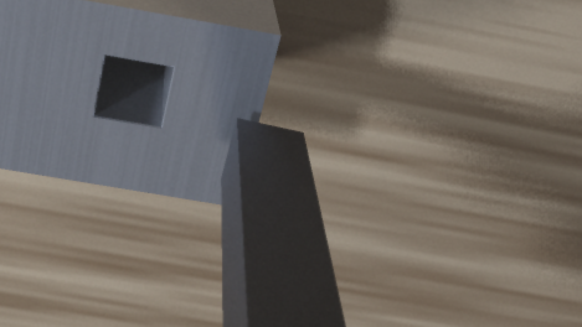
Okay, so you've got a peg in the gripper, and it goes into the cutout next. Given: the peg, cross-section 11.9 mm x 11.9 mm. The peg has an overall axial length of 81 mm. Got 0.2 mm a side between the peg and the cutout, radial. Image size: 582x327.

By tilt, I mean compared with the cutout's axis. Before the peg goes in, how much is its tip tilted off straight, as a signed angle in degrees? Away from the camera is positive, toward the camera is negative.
+5°

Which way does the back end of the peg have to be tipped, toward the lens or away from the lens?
Away from the lens

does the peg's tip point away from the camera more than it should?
yes

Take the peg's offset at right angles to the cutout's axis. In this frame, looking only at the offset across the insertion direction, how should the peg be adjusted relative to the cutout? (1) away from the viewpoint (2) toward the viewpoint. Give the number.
2

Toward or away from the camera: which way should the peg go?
Toward the camera

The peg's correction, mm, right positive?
-22.4 mm

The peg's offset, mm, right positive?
22.4 mm

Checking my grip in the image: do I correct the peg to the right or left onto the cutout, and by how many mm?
Left, 22.4 mm

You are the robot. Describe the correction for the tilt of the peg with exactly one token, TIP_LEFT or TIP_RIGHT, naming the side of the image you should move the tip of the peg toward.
TIP_LEFT

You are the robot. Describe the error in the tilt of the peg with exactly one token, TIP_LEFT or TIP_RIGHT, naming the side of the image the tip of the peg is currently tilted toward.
TIP_RIGHT

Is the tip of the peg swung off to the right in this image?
Yes.
